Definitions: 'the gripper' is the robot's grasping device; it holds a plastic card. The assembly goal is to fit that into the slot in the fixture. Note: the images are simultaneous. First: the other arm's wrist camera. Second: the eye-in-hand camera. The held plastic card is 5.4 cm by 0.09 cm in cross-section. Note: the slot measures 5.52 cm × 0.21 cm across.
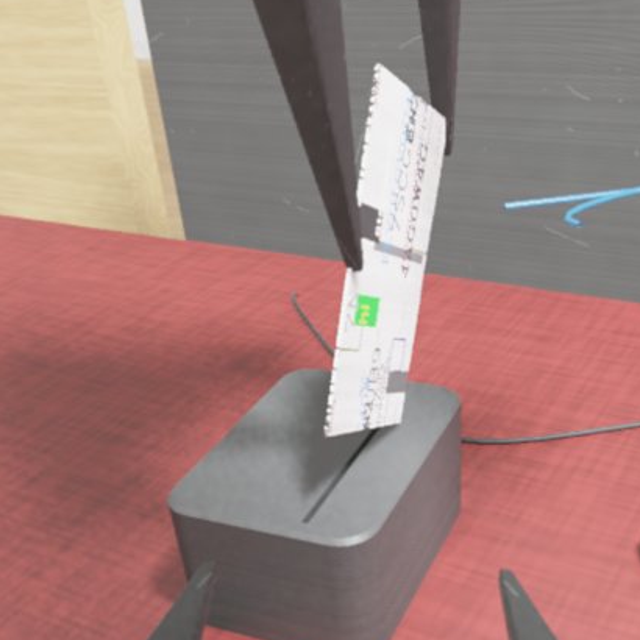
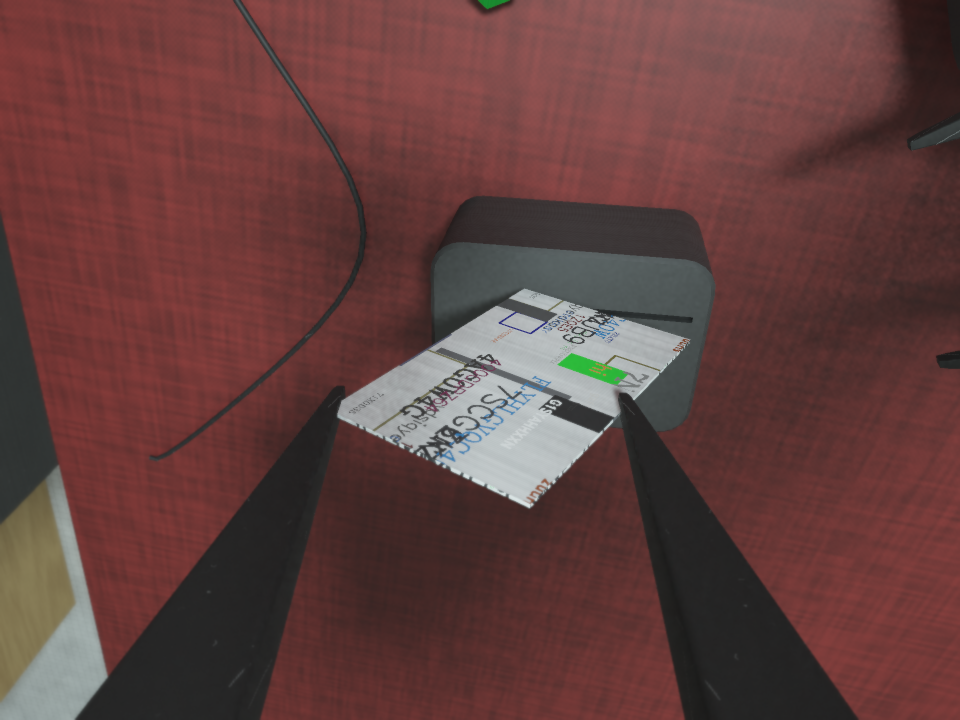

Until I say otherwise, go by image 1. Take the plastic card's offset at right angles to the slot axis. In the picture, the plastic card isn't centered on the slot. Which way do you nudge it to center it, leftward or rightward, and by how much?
Leftward, 6.6 mm

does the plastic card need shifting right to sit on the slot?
no

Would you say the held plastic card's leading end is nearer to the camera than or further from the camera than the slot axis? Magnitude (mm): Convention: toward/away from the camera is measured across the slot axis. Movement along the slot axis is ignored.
nearer, 2.4 mm

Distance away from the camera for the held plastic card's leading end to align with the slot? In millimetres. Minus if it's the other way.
2.4

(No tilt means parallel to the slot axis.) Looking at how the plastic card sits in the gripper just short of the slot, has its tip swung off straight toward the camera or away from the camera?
Its tip has swung 23° toward the camera.

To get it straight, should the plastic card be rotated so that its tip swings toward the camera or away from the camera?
Away from the camera

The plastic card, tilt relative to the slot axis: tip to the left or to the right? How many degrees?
left, 13 degrees

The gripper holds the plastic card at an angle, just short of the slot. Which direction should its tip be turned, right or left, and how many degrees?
Right, 13 degrees
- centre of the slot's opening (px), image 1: (346, 468)
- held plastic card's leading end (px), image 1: (365, 428)
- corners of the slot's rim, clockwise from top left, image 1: (378, 421), (384, 422), (308, 522), (301, 521)
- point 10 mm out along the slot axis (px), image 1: (343, 438)
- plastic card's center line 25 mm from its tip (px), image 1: (379, 337)
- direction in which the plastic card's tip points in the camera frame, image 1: [-0.15, 0.96, 0.24]
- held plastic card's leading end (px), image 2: (602, 313)
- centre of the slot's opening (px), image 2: (603, 312)
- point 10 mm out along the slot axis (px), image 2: (602, 327)
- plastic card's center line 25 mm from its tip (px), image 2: (561, 345)
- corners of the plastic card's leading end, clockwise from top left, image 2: (528, 289), (686, 337), (685, 340), (528, 292)
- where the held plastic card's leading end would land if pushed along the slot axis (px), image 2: (603, 292)
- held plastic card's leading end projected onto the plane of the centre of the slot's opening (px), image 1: (369, 470)

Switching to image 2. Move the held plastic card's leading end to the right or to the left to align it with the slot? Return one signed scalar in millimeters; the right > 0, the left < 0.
0.1
